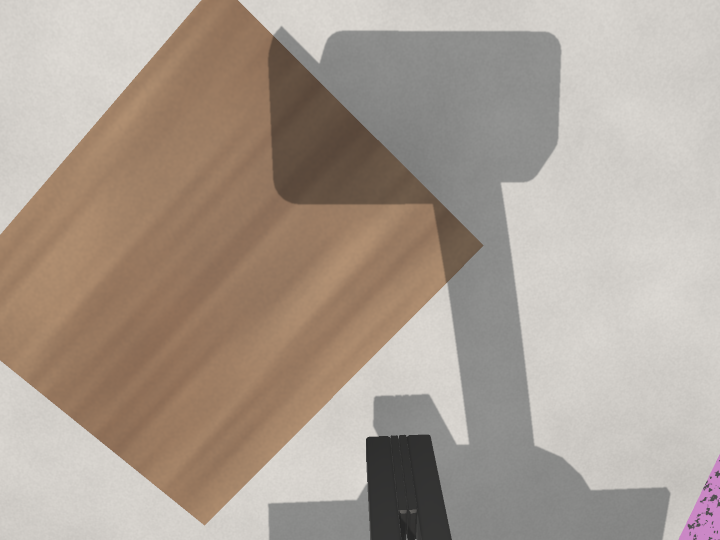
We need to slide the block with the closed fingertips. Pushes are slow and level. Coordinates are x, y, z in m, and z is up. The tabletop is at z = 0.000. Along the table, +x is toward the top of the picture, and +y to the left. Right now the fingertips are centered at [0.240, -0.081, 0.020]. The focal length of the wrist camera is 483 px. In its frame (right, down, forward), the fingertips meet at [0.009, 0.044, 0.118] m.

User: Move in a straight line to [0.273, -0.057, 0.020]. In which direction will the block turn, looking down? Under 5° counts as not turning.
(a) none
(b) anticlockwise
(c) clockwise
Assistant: a

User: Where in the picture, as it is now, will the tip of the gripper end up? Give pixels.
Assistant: [297, 319]

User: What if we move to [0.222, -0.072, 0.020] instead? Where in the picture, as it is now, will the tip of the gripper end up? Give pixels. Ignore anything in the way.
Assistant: [359, 518]

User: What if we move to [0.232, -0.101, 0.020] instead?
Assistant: [476, 479]
